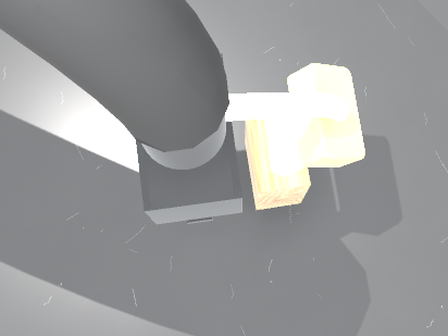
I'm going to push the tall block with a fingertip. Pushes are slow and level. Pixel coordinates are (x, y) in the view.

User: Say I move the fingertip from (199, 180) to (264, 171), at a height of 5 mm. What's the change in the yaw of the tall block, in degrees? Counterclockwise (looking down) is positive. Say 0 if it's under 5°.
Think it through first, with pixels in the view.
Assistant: In the view, it goes mostly right.
The center of mass is at (275, 161). Projected to the push's height, it's at (272, 170).
The push's line passes through the center of mass.
Pushing right, through the center of mass, slides it with almost no turn.
Answer: 0
